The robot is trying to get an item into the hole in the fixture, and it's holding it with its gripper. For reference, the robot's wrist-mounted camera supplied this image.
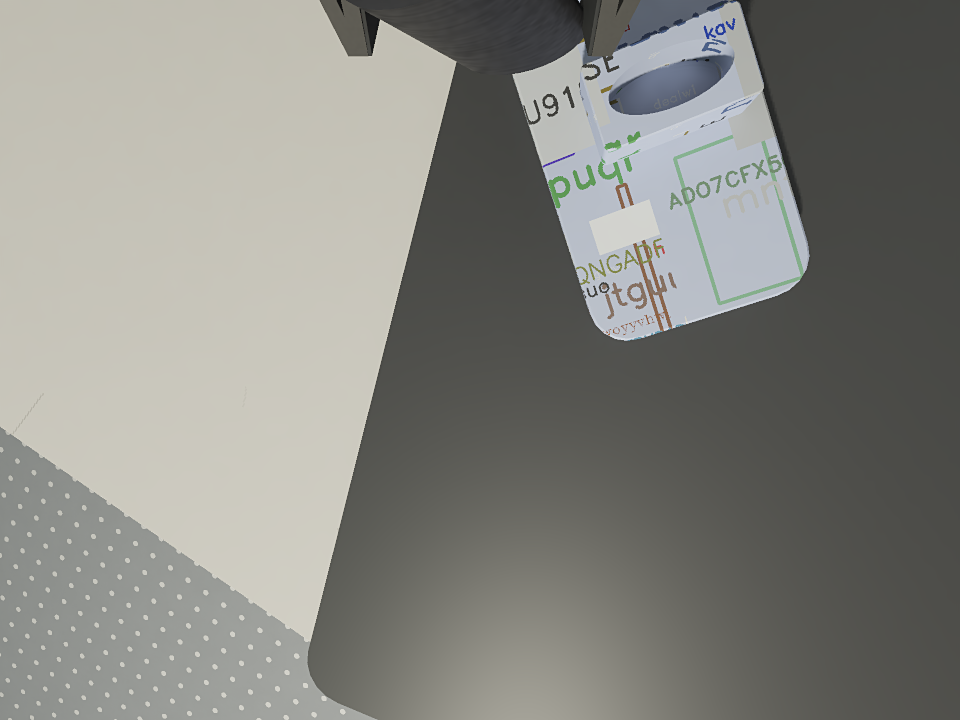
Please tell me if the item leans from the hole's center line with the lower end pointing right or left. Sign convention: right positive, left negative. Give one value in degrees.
17.2

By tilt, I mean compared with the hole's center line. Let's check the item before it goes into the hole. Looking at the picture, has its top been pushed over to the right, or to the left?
Left

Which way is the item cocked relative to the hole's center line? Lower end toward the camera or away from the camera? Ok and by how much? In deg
Away, 7.7°

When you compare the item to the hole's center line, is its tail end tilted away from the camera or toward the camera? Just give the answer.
Toward

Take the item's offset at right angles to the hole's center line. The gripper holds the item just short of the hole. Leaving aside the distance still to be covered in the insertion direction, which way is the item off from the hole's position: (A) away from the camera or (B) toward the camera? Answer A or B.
B

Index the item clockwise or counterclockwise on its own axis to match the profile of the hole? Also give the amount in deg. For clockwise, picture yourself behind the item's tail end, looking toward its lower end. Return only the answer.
Counterclockwise, 18.7°

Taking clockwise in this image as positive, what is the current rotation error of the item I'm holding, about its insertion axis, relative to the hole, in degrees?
+18.7°

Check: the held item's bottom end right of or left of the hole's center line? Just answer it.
Left
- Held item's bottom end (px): (519, 38)
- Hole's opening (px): (670, 77)
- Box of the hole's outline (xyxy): [608, 38, 734, 115]
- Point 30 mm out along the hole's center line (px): (698, 12)
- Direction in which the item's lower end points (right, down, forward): [0.47, -0.21, 0.86]
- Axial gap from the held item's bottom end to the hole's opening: 27.1 mm
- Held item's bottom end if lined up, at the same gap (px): (695, 20)
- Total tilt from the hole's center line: 18.8°
